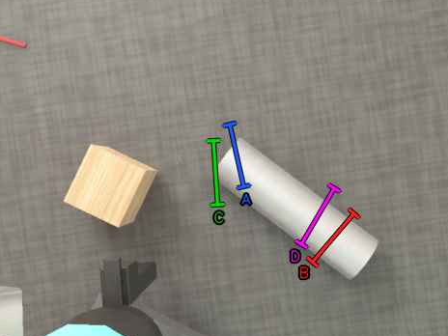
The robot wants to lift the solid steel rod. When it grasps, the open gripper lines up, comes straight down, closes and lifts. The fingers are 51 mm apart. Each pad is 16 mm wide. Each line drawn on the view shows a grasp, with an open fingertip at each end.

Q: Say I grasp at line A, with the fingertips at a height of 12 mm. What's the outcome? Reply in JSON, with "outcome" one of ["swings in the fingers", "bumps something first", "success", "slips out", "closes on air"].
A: {"outcome": "bumps something first"}
